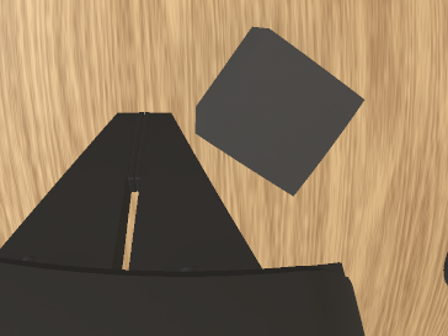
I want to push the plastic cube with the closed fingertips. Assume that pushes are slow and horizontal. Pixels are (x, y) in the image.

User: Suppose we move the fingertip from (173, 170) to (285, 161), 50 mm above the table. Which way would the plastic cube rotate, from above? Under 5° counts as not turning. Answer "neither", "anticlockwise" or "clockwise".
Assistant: anticlockwise
